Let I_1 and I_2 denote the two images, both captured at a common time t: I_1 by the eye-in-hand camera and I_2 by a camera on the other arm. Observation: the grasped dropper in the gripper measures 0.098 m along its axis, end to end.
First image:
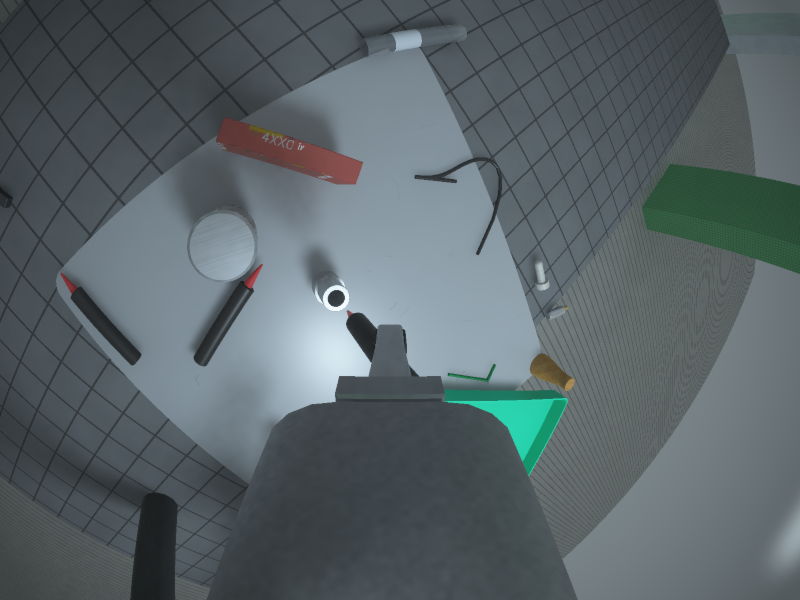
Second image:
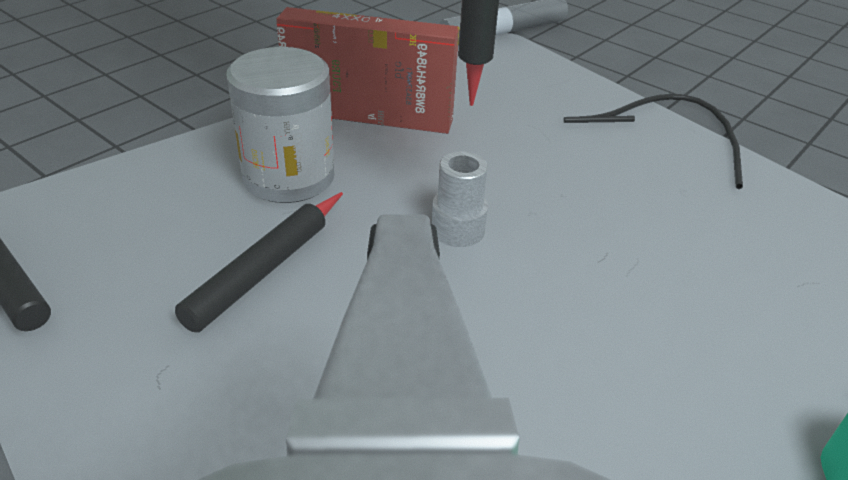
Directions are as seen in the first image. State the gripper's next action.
It's lined up and straight, so guide it straight in.
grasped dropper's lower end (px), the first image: (347, 311)
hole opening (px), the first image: (336, 298)
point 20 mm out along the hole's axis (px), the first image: (343, 307)
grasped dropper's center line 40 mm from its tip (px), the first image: (366, 335)
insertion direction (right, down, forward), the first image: [-0.39, -0.31, 0.87]
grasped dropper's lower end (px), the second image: (471, 104)
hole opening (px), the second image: (463, 164)
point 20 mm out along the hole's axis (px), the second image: (467, 123)
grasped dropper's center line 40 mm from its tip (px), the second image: (479, 7)
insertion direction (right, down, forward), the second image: [-0.04, 0.77, 0.64]
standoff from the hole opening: 2.83 cm
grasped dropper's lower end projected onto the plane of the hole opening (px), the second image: (466, 163)
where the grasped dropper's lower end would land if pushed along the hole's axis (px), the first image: (337, 298)
